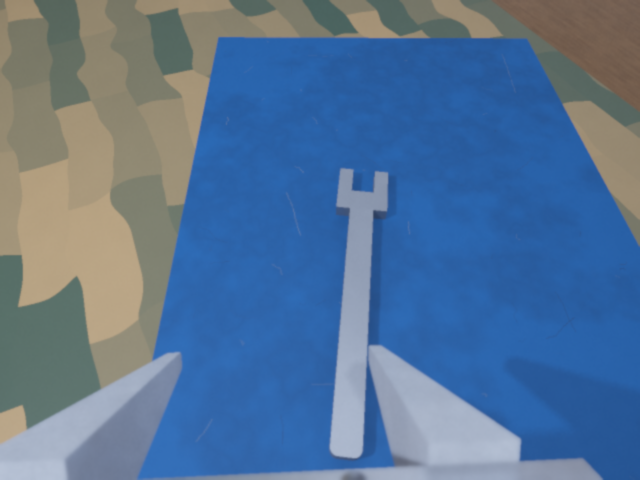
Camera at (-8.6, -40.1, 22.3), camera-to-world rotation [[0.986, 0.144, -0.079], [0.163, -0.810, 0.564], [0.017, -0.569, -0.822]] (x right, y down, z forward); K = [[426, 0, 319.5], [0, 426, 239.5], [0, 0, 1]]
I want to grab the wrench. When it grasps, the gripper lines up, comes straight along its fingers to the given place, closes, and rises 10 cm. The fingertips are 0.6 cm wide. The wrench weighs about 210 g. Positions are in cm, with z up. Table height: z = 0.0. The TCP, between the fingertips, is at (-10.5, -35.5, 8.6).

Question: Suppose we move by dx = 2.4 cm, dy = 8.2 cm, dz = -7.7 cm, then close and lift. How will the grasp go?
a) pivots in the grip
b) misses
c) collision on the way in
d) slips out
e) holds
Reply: e
